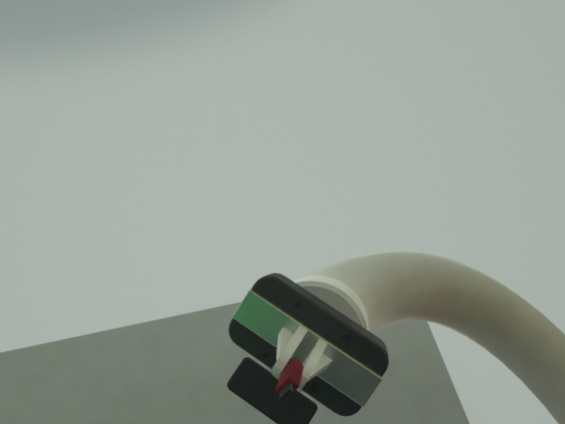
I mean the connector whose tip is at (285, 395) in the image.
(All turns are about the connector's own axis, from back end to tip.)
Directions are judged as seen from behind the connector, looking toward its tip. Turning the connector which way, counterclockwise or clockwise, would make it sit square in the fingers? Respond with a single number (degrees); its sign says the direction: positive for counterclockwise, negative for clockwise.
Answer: -11
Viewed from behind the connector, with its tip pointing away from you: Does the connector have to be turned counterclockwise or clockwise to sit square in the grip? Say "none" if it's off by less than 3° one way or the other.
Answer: Clockwise
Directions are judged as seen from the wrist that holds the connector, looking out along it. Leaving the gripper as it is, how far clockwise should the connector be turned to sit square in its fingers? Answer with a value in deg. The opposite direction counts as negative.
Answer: +11
